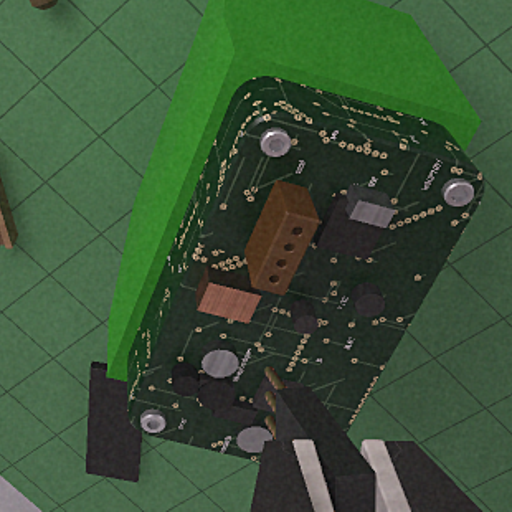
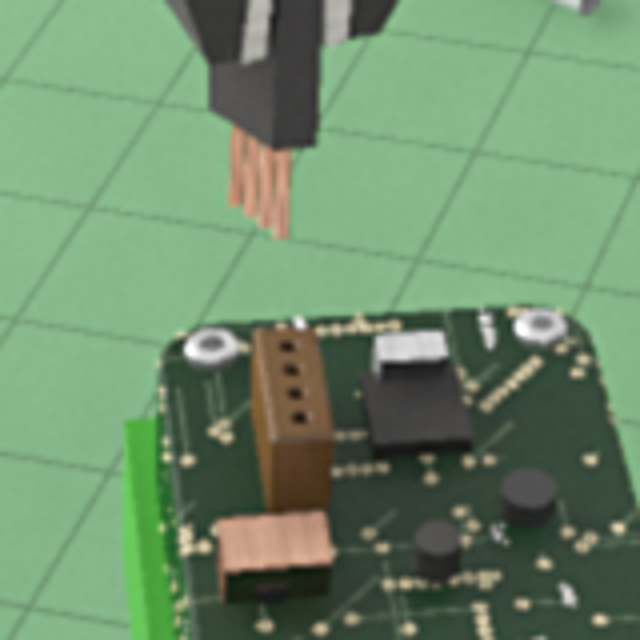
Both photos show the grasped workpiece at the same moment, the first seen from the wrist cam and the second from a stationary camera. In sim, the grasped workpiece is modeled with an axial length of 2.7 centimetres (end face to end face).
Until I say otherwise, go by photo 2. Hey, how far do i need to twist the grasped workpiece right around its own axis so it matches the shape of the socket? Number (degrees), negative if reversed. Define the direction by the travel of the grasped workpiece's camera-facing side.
-16
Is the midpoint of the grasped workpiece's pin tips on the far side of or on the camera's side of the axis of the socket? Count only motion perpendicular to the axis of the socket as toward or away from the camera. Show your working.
Photo 2: tip at [258, 220], socket at [294, 380]
Photo 1: tip at [269, 407], socket at [285, 256]
Let g be the gap along the axis, d the offset away from photo 2's camera, and s the offset to the right in photo 2
s ≈ -4.1 mm
In photo 2 it looks 14.5 mm out along the axis: 0.75 g + 0.66 d + 0.01 s = 14.5
In photo 1 it looks 19.0 mm out along the axis: 0.65 g - 0.56 d + 0.51 s = 19.0
Solving: g = 26.0 mm, d = -7.5 mm
So: Camera's side
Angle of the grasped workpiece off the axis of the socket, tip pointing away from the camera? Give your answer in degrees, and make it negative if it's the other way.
-22
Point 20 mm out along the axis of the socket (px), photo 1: [312, 348]
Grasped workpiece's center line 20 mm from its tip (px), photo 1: [328, 502]
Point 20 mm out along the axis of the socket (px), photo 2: [303, 221]
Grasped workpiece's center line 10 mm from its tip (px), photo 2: [262, 115]
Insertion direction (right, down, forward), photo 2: [-0.15, 0.83, 0.54]
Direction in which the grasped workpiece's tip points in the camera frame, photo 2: [-0.08, 0.98, 0.20]
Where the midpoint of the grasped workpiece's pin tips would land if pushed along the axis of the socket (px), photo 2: [248, 431]
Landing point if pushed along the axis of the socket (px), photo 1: [243, 279]
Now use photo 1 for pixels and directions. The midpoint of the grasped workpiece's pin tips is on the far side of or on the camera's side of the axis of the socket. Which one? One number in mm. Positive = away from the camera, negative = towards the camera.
3.1
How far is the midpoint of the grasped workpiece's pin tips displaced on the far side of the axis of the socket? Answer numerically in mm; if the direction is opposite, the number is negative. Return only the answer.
3.1
